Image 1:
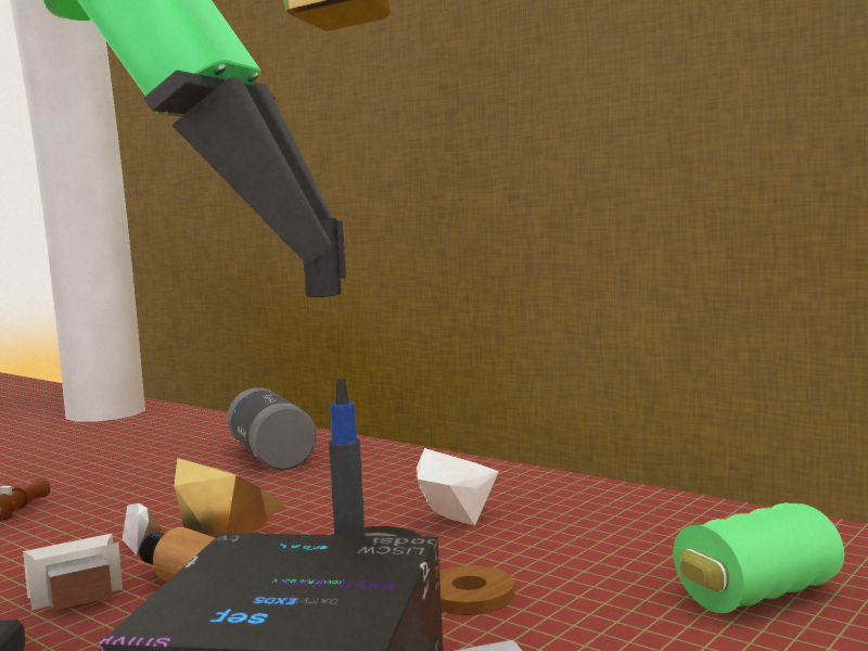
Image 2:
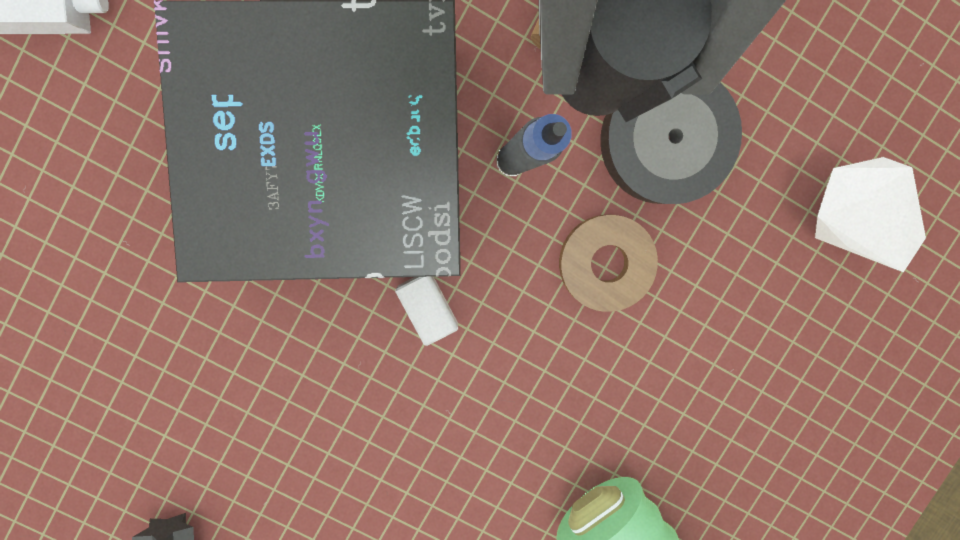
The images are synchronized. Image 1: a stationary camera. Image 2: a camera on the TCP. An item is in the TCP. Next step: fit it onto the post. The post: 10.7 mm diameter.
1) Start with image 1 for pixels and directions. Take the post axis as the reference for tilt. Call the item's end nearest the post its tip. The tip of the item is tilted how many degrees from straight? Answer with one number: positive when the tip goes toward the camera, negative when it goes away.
-3°
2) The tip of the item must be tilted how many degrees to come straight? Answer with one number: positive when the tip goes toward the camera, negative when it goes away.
+3°
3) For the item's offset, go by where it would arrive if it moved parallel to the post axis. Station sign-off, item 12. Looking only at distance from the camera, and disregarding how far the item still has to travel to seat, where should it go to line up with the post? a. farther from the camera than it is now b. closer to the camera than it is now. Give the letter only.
b
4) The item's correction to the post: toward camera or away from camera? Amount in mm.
Toward camera, 1.4 mm.
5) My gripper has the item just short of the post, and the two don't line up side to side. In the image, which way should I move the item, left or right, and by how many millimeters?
Right, 5.0 mm
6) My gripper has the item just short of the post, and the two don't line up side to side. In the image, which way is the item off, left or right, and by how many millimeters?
Left, 5.0 mm
